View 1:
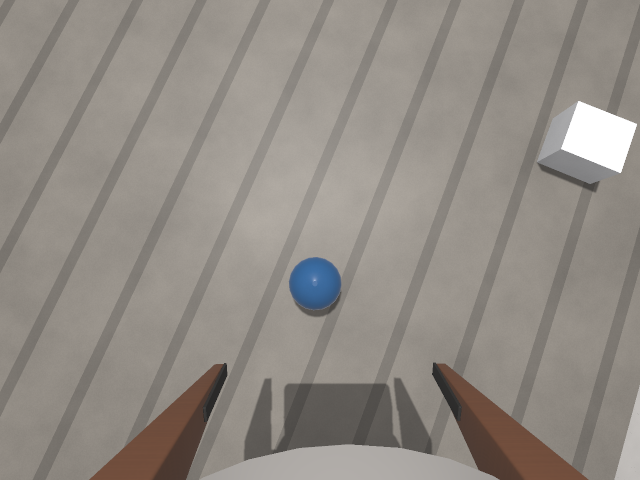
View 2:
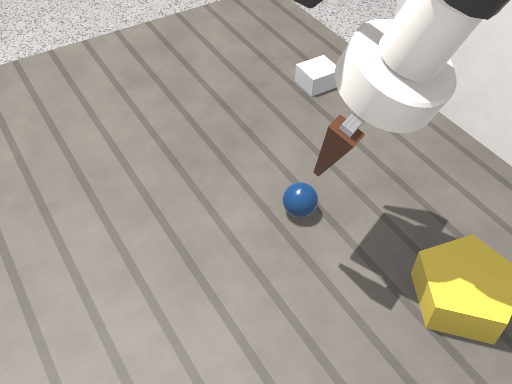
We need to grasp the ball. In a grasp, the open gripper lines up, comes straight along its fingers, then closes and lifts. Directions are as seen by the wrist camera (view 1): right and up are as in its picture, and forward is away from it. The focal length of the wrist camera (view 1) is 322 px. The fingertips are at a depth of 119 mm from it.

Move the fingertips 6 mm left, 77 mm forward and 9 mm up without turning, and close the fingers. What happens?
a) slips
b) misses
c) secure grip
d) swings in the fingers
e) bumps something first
a

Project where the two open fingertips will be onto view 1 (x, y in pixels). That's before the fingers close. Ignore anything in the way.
[253, 303] and [378, 302]
